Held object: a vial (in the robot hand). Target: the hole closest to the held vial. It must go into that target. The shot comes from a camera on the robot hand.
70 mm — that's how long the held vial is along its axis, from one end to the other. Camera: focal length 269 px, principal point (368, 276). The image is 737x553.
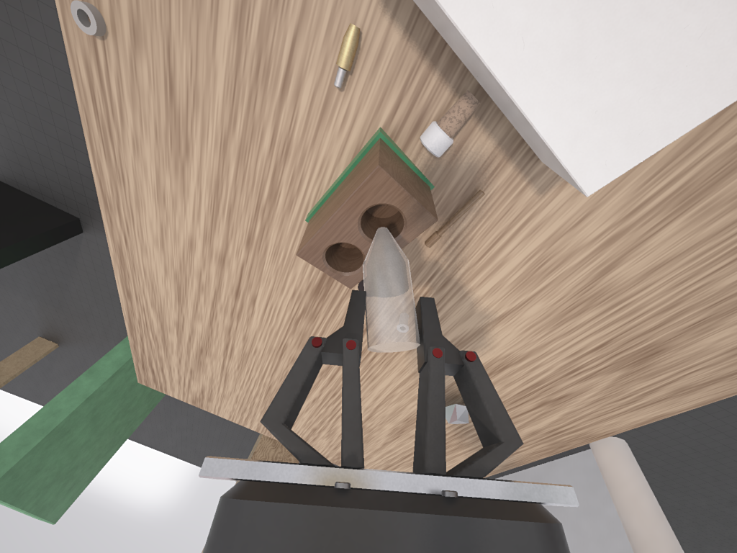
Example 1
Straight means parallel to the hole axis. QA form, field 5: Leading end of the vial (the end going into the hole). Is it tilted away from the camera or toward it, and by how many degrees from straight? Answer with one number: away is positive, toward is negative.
-21°
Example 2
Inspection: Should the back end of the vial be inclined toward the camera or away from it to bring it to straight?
The back end should be inclined 21° toward the camera.
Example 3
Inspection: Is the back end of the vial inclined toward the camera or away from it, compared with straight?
The back end is inclined 21° away from the camera.
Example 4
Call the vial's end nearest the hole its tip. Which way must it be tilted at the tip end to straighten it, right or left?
right
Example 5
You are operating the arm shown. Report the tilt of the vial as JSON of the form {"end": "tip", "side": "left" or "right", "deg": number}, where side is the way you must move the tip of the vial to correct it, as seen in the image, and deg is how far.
{"end": "tip", "side": "right", "deg": 6}
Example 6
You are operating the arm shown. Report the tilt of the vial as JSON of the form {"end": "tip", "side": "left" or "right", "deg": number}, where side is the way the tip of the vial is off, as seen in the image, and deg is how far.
{"end": "tip", "side": "left", "deg": 6}
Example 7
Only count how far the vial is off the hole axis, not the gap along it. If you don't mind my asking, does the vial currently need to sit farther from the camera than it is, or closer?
farther
